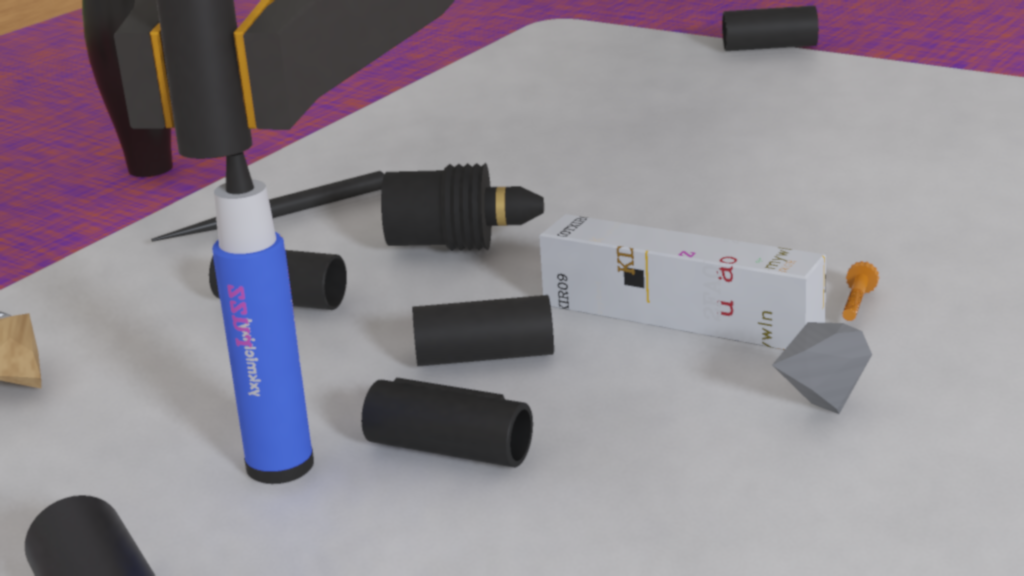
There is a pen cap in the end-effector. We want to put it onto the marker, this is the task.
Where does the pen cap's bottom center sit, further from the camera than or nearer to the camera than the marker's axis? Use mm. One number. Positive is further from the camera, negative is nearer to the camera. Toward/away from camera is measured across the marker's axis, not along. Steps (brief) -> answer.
Bottom at [215, 149], marker at [234, 152]
Gap along the axis ≈ 1.6 mm
Pushed straight on, it lands at [216, 155]
Its miss has a component of 0.6 px nearer to the camera
Scale that way ≈ 1.47 px/mm
Offset = 0.6 / 1.47 = 0.4 mm
=> -0.4

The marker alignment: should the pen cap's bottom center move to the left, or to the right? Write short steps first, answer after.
Bottom at [215, 149], marker at [234, 152]
Gap along the axis ≈ 1.6 mm
Pushed straight on, it lands at [216, 155]
Its miss has a component of 18.1 px to the left
Scale that way ≈ 4.32 px/mm
Offset = 18.1 / 4.32 = 4.2 mm
=> right

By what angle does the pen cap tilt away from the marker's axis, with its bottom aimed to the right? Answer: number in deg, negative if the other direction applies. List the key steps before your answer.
Bottom at [215, 149]
30 mm back along its center line: [198, 21]
If it were straight, that would be at [197, 25]
The difference has a component of 1.5 px to the right
At about 4.47 px/mm, that's 1.5 / 4.47 = 0.3 mm
Its top leans asin(0.3 / 30) = 1° that way, so its bottom points to the left
=> -1

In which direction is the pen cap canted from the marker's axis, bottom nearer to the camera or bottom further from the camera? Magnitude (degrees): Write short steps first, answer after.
Bottom at [215, 149]
30 mm back along its center line: [198, 21]
If it were straight, that would be at [197, 25]
The difference has a component of 4.0 px further from the camera
At about 1.21 px/mm, that's 4.0 / 1.21 = 3.3 mm
Its top leans asin(3.3 / 30) = 6° that way, so its bottom points nearer to the camera
=> nearer, 6°

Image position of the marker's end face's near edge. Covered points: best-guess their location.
[235, 155]

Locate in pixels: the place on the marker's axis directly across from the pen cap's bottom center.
[233, 146]
